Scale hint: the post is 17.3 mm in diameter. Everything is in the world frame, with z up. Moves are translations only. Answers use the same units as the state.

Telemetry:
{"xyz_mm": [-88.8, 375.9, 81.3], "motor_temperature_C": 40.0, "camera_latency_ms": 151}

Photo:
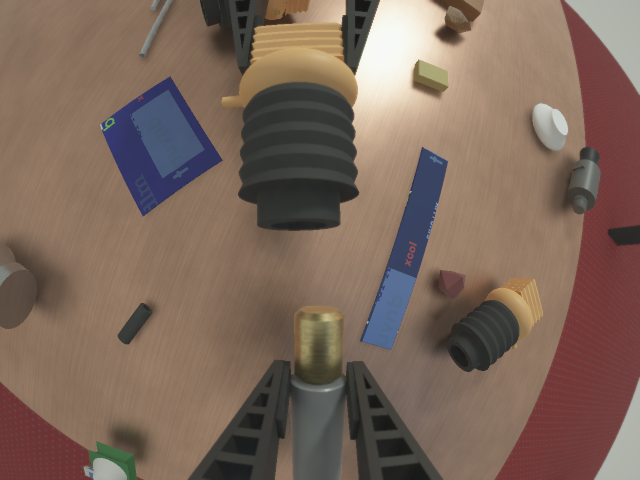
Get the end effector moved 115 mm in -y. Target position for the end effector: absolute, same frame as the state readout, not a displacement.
[-88.8, 260.9, 81.3]
